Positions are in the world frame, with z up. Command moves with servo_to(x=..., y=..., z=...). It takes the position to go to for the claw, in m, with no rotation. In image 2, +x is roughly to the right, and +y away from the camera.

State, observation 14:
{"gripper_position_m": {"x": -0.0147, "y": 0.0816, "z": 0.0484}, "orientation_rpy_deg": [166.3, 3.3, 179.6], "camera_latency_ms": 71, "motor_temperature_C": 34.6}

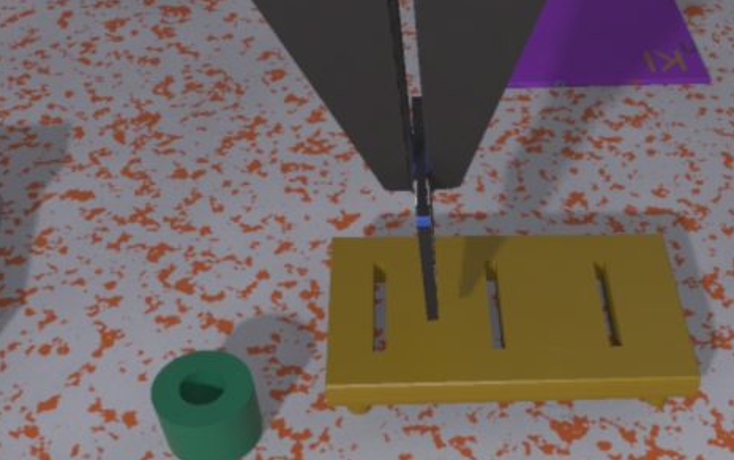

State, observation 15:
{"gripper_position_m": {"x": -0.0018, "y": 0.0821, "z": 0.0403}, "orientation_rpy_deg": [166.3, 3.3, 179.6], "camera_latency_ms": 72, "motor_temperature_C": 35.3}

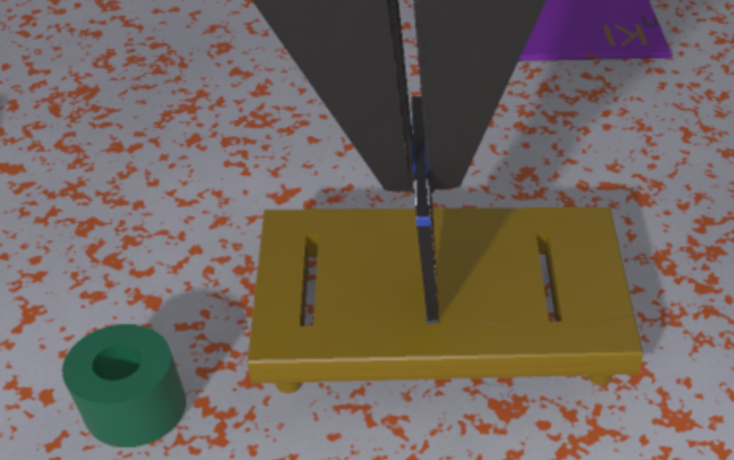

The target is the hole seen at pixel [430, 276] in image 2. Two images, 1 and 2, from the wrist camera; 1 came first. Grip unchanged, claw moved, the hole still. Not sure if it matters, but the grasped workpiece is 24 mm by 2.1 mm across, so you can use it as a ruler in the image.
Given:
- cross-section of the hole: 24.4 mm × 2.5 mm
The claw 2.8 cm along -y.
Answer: servo_to(x=-0.0018, y=0.0541, z=0.0403)
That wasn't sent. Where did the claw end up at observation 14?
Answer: {"x": -0.0147, "y": 0.0816, "z": 0.0484}
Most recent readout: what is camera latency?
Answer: 72 ms
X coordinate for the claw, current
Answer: -0.0018
